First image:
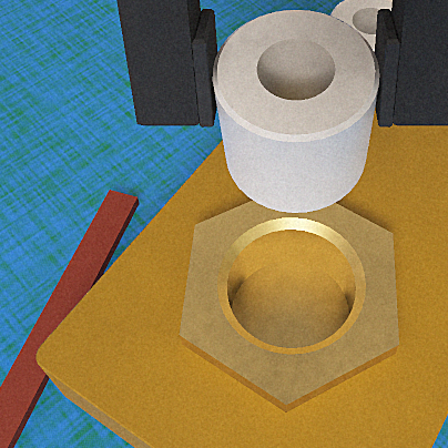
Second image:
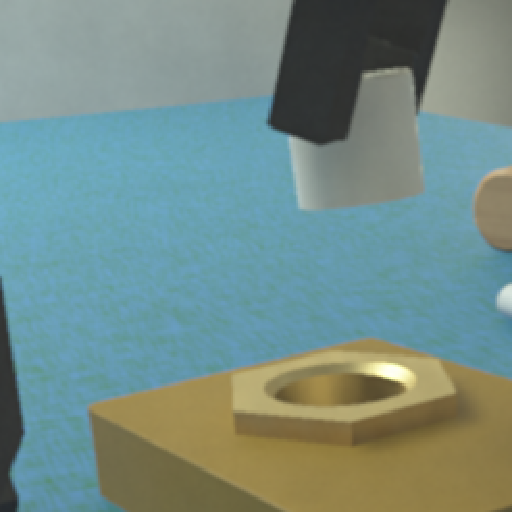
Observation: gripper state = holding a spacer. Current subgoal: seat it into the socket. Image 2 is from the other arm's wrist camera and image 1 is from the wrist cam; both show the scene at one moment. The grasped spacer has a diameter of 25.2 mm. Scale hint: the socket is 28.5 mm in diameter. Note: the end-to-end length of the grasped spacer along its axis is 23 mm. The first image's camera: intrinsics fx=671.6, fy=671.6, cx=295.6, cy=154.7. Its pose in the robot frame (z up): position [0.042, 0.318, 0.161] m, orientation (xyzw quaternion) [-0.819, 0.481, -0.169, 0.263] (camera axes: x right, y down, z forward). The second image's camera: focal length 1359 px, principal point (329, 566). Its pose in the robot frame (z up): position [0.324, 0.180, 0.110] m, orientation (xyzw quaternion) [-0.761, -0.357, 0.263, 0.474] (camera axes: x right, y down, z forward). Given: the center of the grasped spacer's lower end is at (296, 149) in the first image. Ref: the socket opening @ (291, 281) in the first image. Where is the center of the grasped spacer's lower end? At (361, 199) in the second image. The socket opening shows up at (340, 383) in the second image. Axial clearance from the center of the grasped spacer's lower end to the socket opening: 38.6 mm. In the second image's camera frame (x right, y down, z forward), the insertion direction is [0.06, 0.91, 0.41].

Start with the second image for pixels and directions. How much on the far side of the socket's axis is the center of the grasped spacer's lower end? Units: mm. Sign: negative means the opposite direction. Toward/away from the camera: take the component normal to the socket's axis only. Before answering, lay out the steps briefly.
The second image: lower end at (361, 199), socket at (340, 383)
The first image: lower end at (296, 149), socket at (291, 281)
Let g be the gap along the axis, d the offset away from the second image's camera, and s the offset to the right in the second image
s ≈ 6.6 mm
In the second image it looks 36.2 mm out along the axis: 0.96 g + 0.29 d = 36.2
In the first image it looks -0.2 mm across the axis (right is positive): -0.9 d - 0.44 s = -0.2
Solving: g = 38.6 mm, d = -3.0 mm
Answer: -3.0
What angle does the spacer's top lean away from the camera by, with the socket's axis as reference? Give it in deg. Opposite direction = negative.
+3
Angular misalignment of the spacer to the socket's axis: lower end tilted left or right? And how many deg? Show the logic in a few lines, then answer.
Lower end at (361, 199)
10 mm back along its center line: (355, 147)
If it were straight, that would be at (358, 147)
The difference has a component of 3.6 px left
At about 5.1 px/mm, that's 3.6 / 5.1 = 0.7 mm
Its top leans asin(0.7 / 10) = 4° that way, so its lower end points right
Answer: right, 4 deg
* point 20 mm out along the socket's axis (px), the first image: (293, 236)
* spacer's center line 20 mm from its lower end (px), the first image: (296, 81)
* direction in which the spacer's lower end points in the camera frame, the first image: [0.00, 0.52, 0.85]
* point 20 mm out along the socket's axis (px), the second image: (334, 290)
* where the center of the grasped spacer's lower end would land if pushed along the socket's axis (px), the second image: (371, 385)
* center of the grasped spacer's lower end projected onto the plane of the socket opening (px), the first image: (291, 252)
